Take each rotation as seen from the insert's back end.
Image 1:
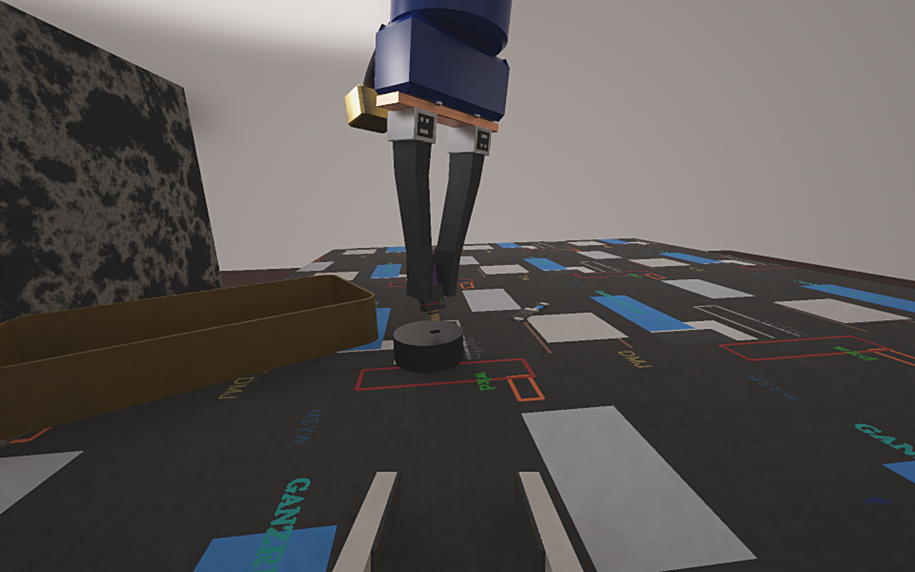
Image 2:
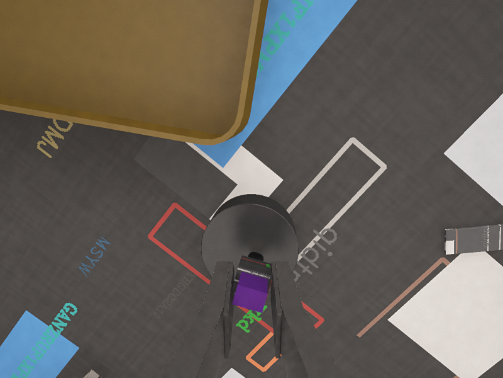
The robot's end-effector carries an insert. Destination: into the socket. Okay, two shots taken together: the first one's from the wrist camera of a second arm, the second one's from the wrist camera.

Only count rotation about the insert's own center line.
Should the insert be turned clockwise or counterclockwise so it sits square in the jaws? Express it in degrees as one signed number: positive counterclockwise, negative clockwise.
15
